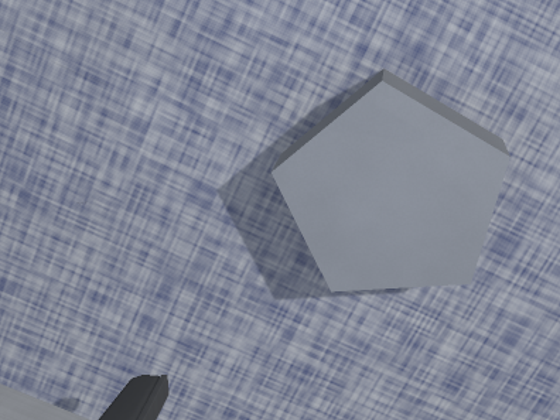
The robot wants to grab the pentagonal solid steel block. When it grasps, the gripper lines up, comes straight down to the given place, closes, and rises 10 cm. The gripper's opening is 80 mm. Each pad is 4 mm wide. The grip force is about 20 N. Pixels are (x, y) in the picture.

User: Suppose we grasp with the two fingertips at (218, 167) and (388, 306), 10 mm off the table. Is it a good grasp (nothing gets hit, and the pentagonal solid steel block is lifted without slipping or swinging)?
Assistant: No
